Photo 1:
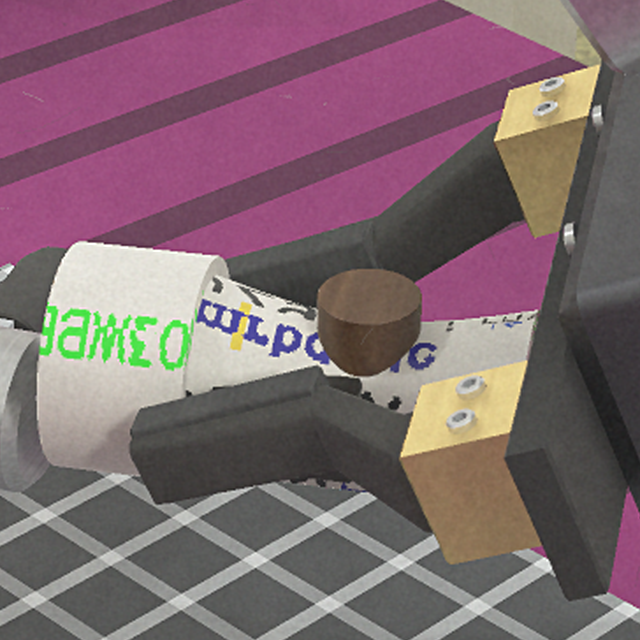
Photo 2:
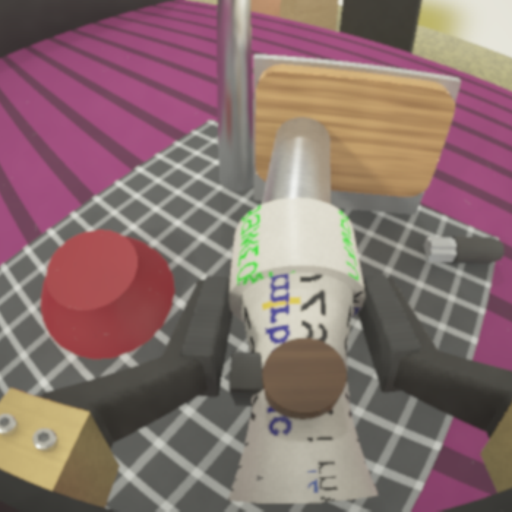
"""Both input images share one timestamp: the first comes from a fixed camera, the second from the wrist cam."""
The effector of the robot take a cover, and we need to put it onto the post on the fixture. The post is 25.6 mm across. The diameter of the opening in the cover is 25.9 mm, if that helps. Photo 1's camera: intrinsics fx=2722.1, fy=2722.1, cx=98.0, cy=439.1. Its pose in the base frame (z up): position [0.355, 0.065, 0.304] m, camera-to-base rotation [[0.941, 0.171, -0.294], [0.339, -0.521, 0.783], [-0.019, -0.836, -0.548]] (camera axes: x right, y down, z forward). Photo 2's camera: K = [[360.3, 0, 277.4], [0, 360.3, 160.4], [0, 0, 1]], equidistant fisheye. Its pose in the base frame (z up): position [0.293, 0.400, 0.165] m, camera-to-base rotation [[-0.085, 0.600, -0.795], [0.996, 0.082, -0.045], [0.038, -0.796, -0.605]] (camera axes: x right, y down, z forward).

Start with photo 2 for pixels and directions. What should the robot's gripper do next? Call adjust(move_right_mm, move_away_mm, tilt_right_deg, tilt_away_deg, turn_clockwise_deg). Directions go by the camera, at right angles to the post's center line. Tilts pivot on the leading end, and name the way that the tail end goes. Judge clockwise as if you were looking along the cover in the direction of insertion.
adjust(-0.6, 12.1, -6, 0, 0)
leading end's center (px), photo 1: x=67, y=353
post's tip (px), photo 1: x=43, y=415
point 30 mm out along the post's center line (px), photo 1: x=222, y=450
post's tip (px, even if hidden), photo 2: x=291, y=253
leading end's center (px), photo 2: x=294, y=240
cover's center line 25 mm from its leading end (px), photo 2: x=297, y=314
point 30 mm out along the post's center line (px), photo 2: x=281, y=335
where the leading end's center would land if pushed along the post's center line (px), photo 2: x=295, y=229
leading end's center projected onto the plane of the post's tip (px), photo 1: x=41, y=349
